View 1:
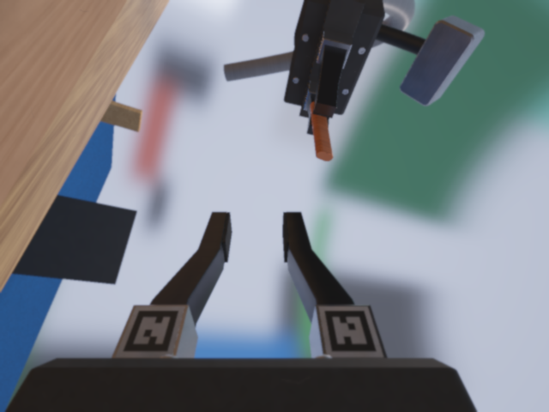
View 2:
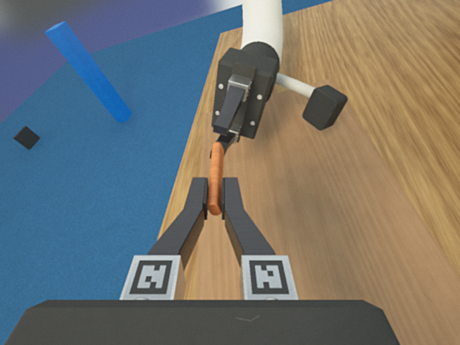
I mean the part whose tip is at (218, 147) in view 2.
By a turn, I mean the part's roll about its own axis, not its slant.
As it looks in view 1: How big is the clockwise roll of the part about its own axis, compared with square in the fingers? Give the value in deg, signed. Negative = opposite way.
+17.2
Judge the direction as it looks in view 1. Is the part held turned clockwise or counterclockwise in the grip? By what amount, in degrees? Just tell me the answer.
17.2° clockwise
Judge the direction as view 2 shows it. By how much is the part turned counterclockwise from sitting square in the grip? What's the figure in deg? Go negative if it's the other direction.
+17.2
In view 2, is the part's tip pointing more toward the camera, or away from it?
Away
